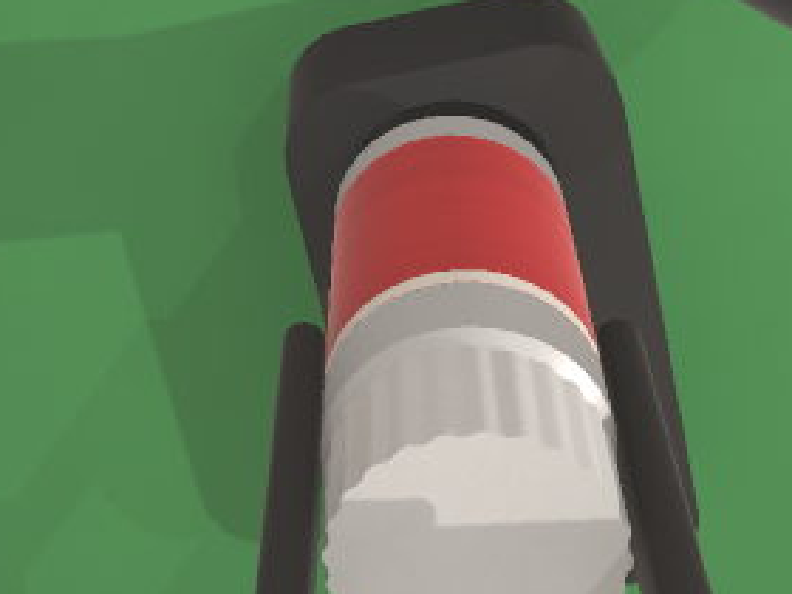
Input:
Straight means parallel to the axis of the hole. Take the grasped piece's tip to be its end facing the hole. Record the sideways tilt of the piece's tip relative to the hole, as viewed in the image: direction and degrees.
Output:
Right, 2.6°
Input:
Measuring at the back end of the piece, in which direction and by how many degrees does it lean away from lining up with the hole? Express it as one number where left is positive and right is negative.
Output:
+2.6°
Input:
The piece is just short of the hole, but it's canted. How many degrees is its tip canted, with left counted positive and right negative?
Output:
-2.6°
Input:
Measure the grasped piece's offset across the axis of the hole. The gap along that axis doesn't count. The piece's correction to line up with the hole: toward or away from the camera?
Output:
Away
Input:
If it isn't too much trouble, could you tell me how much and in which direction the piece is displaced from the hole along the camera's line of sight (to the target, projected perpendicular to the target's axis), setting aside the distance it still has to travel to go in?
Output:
3.3 mm toward the camera
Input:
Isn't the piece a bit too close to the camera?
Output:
Yes
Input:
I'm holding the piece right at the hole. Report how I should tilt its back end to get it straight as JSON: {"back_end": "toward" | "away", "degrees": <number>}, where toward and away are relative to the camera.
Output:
{"back_end": "toward", "degrees": 1.9}
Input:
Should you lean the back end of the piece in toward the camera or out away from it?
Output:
toward
